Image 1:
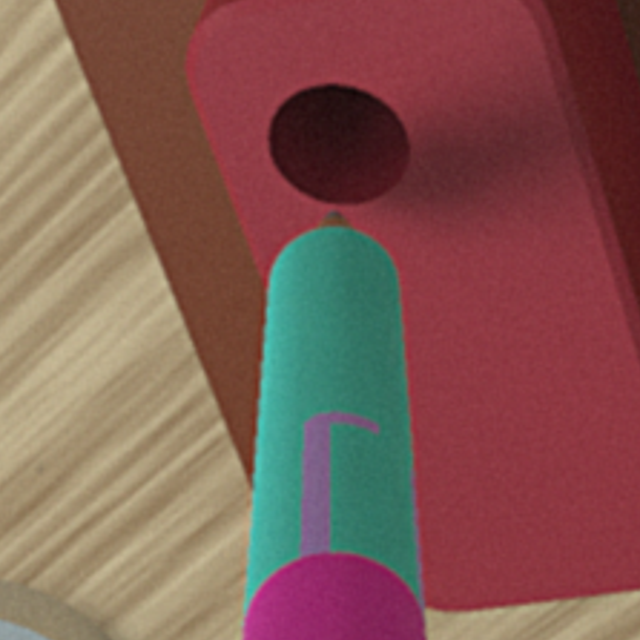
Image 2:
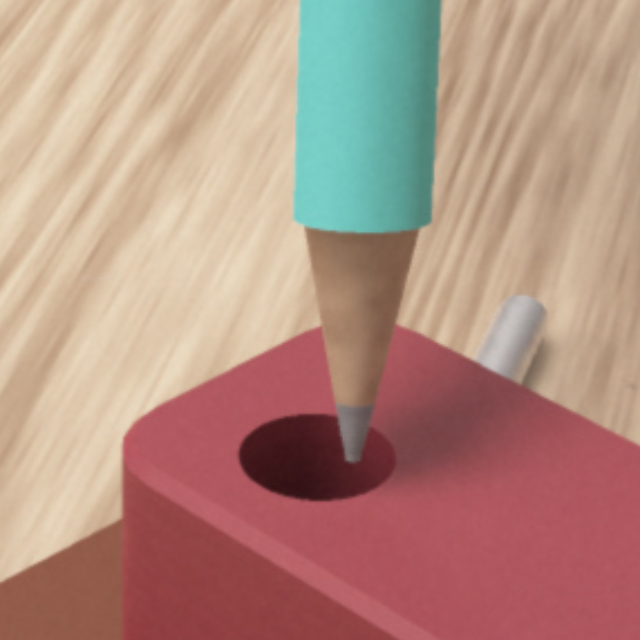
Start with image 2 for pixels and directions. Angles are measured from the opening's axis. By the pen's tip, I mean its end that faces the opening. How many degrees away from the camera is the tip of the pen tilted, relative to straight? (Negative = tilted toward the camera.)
-18°
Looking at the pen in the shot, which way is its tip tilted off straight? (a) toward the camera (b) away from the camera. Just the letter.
a
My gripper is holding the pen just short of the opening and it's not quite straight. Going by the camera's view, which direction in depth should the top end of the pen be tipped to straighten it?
Toward the camera
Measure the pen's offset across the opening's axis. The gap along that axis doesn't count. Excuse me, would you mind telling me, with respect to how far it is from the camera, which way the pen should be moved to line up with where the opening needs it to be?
Farther from the camera
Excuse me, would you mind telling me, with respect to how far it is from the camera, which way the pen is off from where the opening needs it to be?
Too near the camera
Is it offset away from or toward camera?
Toward
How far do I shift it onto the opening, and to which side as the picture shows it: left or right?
2.9 mm to the left
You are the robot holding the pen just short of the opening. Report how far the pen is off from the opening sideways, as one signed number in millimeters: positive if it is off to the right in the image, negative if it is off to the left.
+2.9 mm
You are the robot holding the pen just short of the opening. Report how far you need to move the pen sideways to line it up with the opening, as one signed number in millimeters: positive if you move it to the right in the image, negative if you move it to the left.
-2.9 mm
